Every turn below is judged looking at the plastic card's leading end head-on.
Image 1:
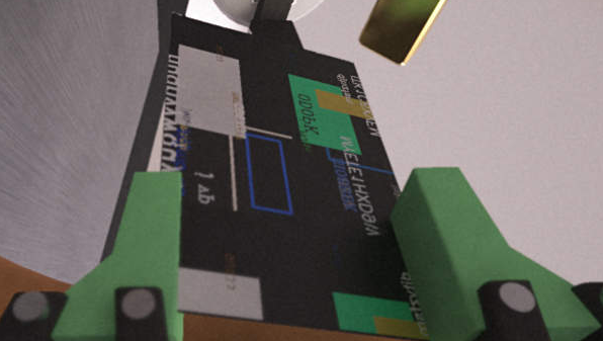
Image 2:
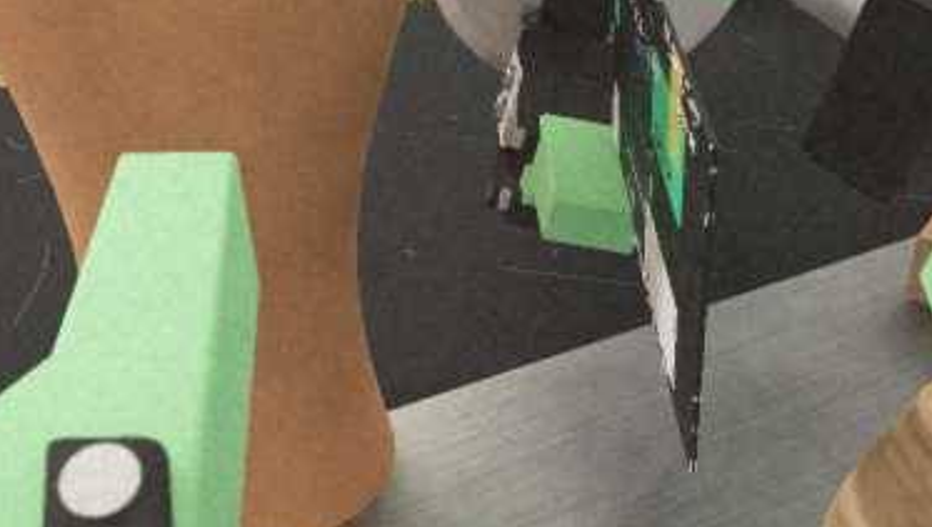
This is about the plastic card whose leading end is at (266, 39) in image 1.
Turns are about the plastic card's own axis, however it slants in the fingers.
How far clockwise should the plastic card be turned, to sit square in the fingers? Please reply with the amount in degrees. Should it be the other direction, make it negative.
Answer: 17
